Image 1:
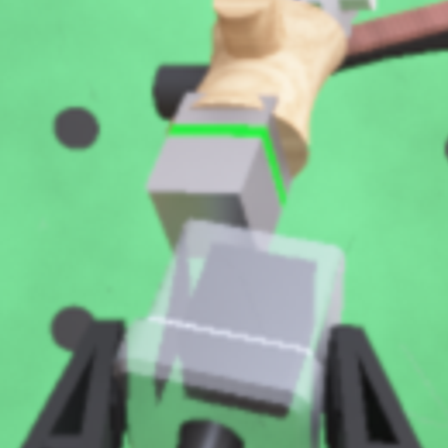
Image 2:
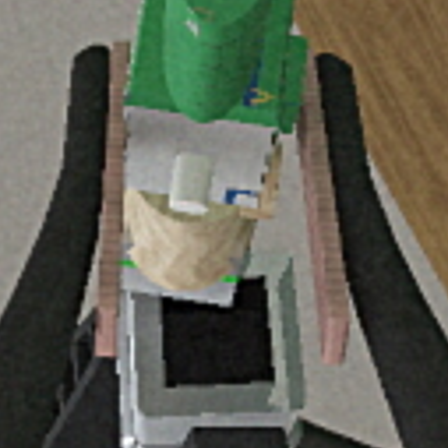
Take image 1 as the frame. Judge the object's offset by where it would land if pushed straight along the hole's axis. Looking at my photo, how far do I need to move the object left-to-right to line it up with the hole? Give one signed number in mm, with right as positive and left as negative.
+9.8 mm
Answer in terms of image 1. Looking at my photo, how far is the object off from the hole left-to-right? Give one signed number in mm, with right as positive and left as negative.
-9.8 mm
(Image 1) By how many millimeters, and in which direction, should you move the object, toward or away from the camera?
1.1 mm away from the camera
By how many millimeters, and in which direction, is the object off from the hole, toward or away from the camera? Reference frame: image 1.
1.1 mm toward the camera
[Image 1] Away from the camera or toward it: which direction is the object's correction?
Away from the camera.
